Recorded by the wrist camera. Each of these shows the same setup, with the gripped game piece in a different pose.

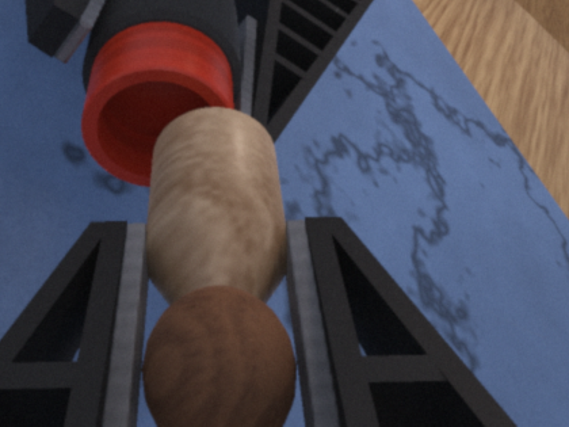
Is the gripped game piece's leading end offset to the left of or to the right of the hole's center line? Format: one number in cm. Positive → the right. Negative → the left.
+0.77
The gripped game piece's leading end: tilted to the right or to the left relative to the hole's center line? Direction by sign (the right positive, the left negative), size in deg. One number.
0
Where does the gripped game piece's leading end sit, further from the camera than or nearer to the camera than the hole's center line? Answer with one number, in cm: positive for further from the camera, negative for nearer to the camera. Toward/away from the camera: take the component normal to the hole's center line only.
+0.14
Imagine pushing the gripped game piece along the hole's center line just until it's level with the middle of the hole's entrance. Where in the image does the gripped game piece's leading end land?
x=214, y=140

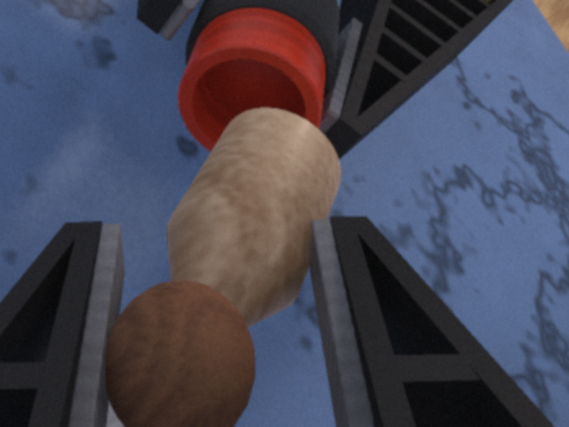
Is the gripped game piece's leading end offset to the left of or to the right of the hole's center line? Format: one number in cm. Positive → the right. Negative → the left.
+0.58
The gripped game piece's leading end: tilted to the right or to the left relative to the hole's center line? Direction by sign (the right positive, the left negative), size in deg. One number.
+12
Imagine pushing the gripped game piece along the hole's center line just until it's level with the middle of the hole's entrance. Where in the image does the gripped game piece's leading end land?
x=288, y=114

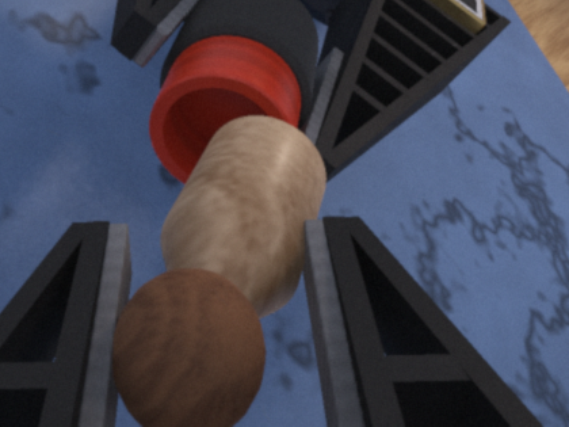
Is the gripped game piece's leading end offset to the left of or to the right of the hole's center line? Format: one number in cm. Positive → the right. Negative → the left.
+0.72
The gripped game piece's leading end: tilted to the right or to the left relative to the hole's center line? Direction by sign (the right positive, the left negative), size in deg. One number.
+7
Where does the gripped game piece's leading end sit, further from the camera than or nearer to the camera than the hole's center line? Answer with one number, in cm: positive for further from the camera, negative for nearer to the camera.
-0.17
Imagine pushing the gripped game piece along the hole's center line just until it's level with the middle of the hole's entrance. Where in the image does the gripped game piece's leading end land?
x=270, y=143

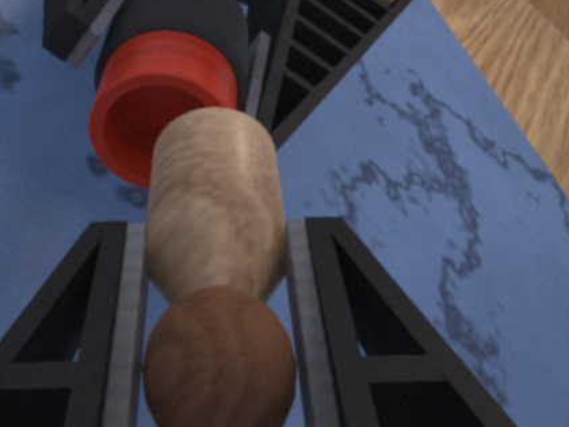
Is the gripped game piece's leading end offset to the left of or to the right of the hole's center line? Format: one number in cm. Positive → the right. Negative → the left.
+0.77
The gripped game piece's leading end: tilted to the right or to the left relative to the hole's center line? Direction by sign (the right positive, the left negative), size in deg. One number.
-4
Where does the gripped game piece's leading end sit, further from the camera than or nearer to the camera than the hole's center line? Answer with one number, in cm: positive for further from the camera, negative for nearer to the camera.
-0.24
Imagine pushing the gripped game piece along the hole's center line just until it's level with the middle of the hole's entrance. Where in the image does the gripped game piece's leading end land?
x=216, y=128

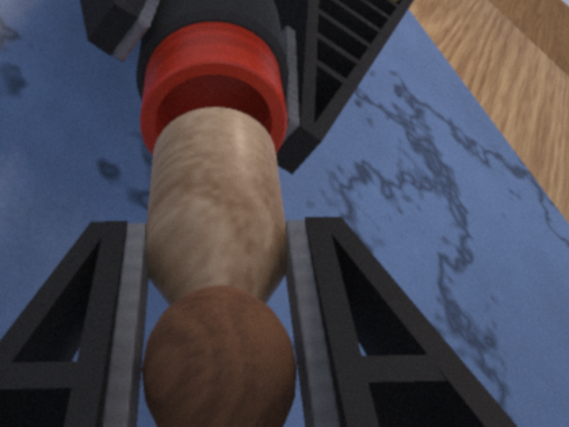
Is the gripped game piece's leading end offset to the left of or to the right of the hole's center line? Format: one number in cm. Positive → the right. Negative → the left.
0.00
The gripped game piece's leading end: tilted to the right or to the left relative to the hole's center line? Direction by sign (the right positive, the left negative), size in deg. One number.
0
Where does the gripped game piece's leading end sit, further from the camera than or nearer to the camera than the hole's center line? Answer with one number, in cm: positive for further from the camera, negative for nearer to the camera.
0.00
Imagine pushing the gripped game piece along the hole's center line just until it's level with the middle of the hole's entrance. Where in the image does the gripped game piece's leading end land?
x=213, y=124

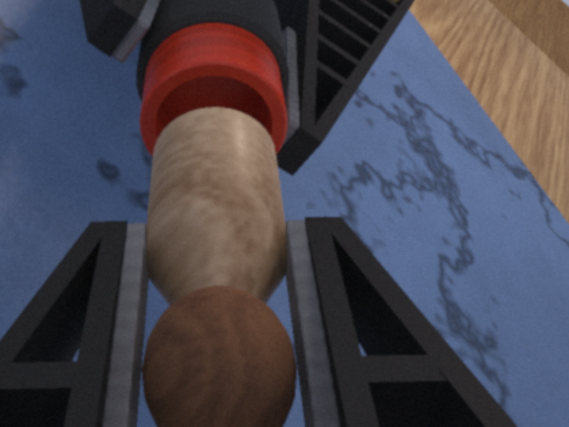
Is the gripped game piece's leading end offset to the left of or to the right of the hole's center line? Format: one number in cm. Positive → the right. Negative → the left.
0.00
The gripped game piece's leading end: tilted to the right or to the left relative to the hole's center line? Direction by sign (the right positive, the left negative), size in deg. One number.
0
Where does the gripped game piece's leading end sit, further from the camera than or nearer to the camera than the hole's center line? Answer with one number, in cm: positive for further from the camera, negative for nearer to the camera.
0.00
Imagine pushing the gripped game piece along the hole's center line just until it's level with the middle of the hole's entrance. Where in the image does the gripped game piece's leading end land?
x=213, y=126

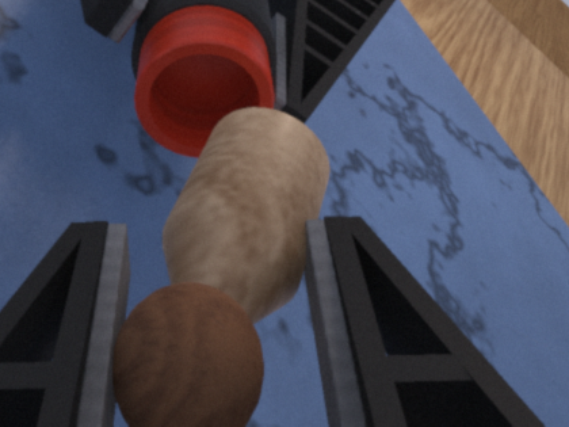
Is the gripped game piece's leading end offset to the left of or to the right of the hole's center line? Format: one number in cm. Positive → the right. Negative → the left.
+0.86
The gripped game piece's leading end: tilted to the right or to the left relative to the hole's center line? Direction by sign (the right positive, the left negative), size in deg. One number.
+19
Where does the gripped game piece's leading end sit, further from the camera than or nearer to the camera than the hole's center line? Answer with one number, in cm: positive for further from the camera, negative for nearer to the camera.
-0.03
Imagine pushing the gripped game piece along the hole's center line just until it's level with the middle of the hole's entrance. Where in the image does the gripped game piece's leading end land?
x=261, y=97

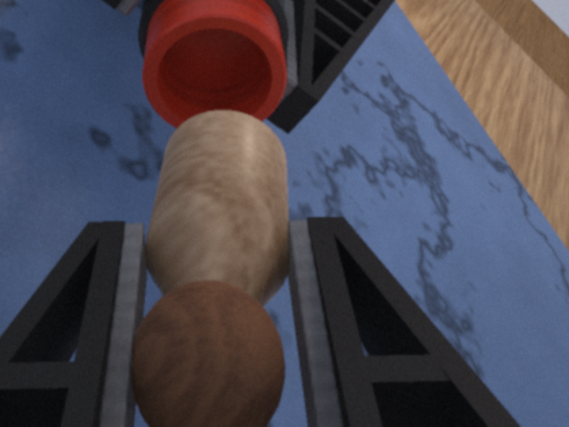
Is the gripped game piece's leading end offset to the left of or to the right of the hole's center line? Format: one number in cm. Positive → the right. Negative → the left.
+0.11
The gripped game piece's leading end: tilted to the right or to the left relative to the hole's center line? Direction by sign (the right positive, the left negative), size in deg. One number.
+5
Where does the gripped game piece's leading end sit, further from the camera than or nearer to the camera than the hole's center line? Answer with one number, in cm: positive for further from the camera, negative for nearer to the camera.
+0.56
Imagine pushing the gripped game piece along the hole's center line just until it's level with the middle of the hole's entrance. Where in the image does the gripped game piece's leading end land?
x=223, y=111
